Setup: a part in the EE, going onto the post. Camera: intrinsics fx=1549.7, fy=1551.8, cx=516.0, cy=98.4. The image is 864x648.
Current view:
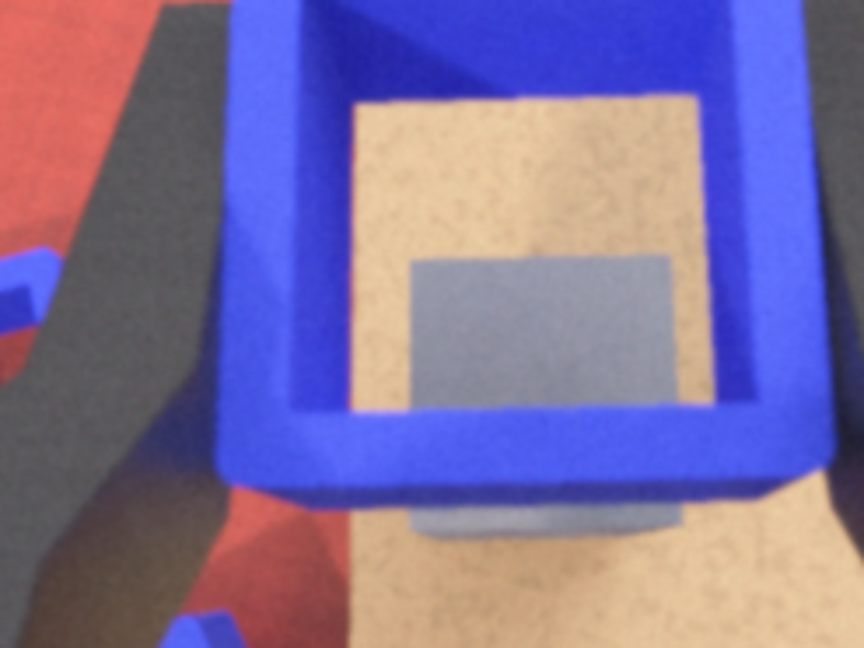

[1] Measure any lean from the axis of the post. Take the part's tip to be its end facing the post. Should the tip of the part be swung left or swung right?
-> It should be swung left.
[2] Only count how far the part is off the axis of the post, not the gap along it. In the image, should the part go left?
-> No
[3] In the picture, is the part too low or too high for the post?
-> It's too high in the picture.
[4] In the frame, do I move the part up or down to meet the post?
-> down
